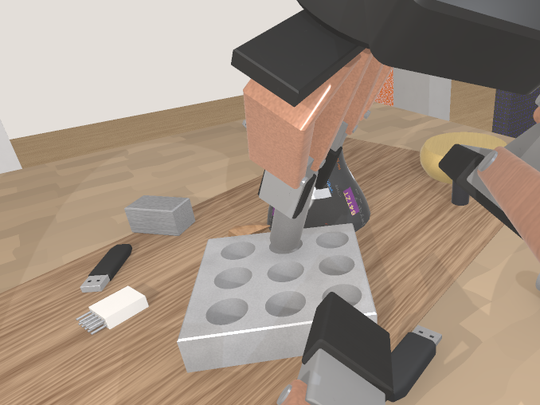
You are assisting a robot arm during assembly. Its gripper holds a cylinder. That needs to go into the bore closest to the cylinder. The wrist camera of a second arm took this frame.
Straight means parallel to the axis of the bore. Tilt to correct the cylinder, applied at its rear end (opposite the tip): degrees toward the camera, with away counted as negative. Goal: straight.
-25°

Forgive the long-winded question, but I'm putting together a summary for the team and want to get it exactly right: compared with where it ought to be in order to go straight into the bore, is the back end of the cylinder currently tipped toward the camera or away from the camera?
Toward

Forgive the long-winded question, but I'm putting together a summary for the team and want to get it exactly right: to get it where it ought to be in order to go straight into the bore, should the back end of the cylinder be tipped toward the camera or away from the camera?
Away

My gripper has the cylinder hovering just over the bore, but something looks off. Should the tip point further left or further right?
Further right.

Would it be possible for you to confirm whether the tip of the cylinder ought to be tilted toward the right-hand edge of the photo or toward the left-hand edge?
It ought to be tilted toward the right-hand edge.

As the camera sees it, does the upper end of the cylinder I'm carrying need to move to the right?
No
